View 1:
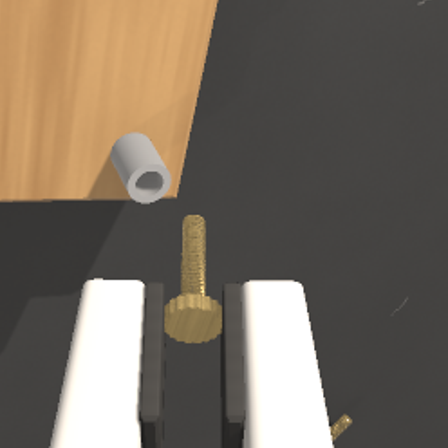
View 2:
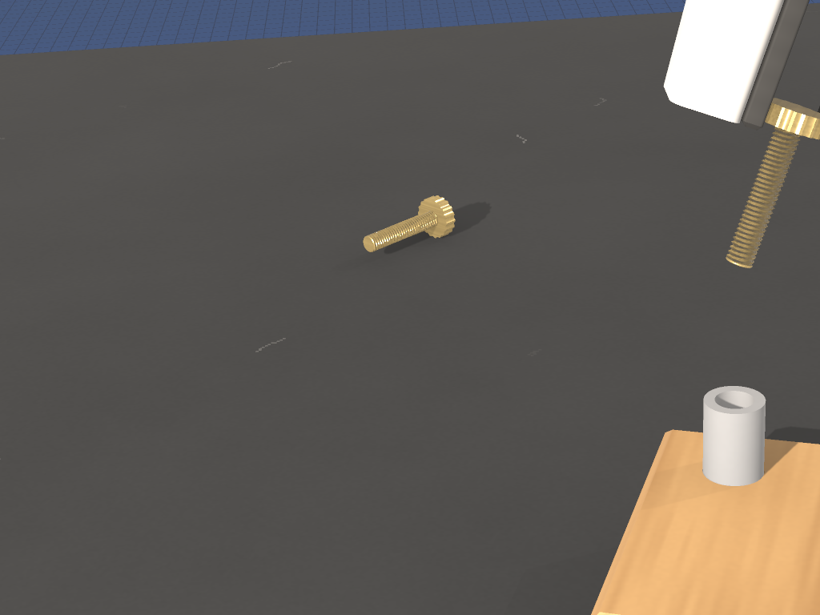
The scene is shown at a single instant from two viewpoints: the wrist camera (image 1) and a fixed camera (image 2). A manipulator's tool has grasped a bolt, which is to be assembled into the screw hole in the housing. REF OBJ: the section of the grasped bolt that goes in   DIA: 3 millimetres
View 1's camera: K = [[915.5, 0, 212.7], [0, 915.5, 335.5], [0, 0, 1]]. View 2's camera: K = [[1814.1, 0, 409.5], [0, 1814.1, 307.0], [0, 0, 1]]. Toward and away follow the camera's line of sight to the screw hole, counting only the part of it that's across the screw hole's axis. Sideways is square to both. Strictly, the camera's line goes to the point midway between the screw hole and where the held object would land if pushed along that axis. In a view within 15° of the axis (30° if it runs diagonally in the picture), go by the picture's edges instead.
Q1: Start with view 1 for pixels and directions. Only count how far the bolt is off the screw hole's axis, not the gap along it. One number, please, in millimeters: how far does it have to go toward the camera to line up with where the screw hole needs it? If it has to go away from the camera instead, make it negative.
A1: -6.0 mm

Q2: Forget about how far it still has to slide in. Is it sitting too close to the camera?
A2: Yes

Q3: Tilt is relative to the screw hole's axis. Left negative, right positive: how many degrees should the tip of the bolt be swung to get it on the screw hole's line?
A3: -22°
